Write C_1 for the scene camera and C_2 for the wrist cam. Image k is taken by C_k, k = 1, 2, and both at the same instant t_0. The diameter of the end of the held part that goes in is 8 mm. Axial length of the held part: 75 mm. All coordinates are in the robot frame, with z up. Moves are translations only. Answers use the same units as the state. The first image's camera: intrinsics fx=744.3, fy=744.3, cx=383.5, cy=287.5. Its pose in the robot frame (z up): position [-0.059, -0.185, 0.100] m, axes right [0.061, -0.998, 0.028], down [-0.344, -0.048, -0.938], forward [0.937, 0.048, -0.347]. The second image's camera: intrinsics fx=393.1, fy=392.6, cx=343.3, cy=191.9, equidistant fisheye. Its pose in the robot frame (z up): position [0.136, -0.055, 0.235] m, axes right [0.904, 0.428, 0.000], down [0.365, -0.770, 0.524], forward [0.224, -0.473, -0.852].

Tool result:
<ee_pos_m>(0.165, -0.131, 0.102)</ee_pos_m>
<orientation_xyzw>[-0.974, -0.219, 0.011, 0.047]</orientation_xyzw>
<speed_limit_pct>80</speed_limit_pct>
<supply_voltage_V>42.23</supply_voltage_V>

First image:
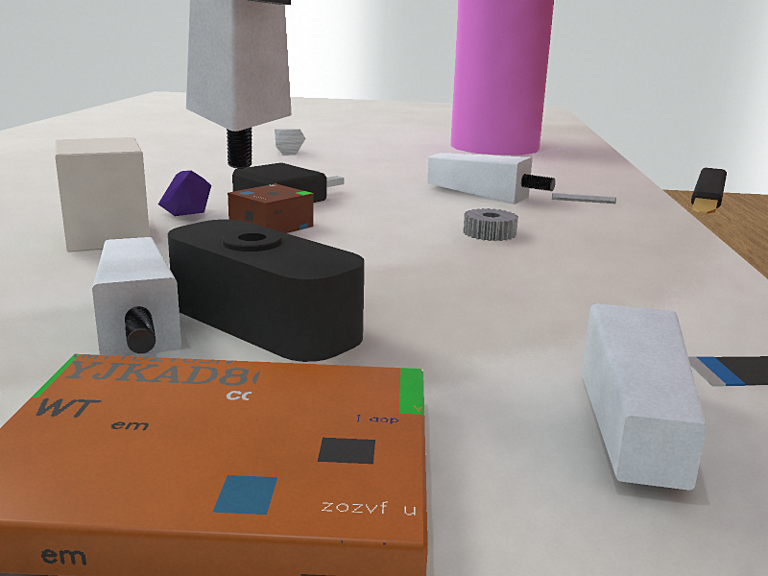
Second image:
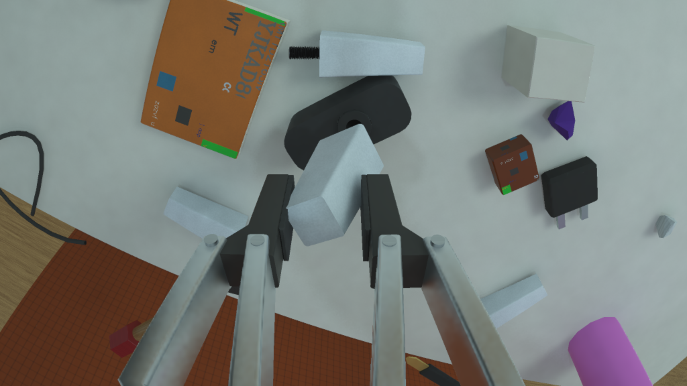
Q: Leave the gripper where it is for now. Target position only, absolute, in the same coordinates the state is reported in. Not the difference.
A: (0.165, -0.131, 0.102)
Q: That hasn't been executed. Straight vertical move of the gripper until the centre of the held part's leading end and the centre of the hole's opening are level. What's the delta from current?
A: (0.000, 0.000, -0.024)
